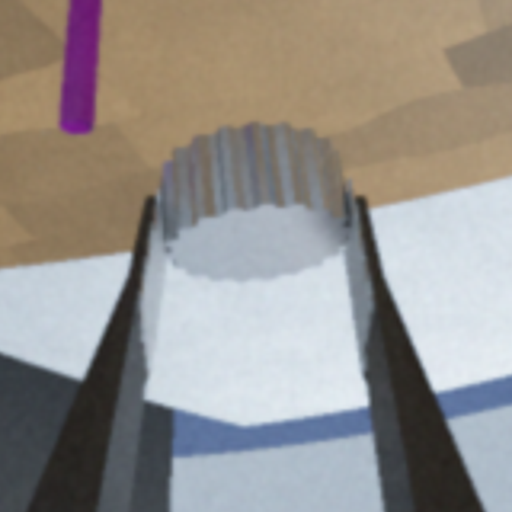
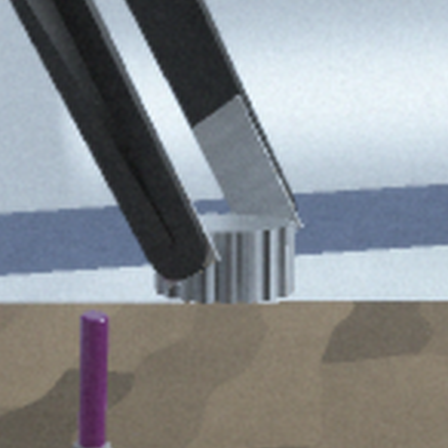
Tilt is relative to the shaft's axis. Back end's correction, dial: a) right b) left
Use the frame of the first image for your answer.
b

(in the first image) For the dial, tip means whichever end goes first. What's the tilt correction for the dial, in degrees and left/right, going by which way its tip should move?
3° right

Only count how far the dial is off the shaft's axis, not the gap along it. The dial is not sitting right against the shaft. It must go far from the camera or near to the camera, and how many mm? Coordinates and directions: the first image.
Near to the camera, by 12 mm.

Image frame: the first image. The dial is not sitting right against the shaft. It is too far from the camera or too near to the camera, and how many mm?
Too far from the camera, by 12 mm.

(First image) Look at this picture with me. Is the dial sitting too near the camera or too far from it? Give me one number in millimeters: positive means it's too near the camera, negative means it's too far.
-12 mm

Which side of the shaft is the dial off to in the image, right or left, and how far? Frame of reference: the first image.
Right, 33 mm

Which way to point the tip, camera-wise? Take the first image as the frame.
Toward the camera.

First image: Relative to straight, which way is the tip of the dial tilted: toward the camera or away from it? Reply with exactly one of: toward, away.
away
